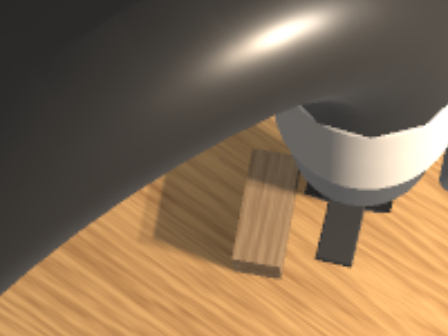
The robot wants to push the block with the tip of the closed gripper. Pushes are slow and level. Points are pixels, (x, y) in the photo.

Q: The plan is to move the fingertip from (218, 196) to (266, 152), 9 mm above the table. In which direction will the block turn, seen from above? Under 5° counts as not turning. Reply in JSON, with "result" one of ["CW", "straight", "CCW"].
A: {"result": "CW"}
